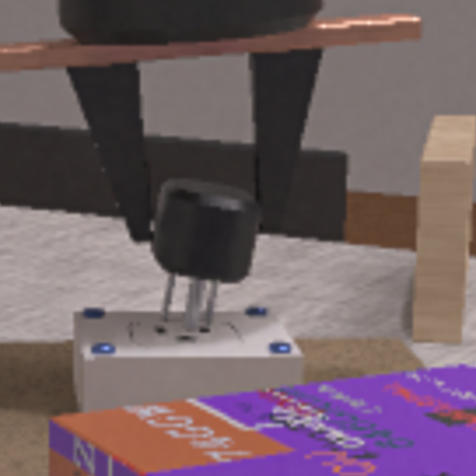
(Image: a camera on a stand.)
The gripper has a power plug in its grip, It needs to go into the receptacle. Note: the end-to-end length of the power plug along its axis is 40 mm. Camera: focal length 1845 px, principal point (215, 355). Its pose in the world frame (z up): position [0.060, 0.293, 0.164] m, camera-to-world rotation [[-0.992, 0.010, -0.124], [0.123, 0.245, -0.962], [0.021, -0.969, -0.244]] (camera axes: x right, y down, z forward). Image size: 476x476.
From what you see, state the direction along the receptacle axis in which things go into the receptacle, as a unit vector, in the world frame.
[0.00, 0.00, -1.00]

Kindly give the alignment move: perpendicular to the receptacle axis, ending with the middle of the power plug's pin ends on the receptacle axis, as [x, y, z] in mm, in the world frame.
[1.5, 6.1, 0.0]

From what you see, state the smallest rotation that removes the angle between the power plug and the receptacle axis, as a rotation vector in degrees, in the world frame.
[0, 10, 0]

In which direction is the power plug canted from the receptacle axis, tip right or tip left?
Left

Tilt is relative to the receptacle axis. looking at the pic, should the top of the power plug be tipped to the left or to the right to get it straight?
left

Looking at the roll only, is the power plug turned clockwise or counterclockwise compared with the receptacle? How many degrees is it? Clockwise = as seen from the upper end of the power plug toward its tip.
Unclear from this view: probably between 5 degrees clockwise and 24 degrees counterclockwise. A closer look or another angle would help.

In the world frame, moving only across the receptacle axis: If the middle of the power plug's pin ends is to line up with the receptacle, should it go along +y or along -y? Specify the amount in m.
Unclear from this view: probably between 0.0020 m +y and 0.0180 m +y. I'd look again from closer, or from another side.

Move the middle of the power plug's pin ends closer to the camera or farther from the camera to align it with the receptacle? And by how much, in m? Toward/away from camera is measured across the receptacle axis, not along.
Unclear from this view: probably between 0.0190 m closer and 0.0010 m closer. I'd look again from closer, or from another side.
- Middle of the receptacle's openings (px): (184, 334)
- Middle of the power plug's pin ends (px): (187, 324)
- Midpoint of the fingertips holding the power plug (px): (206, 237)
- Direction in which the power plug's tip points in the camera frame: [-0.18, 0.96, 0.21]
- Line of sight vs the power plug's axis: 79 degrees
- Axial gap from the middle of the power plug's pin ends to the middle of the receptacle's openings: 0.0013 m
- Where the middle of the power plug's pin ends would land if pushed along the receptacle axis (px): (187, 329)
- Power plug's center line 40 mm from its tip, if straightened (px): (189, 187)
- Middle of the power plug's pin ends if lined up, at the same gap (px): (184, 329)
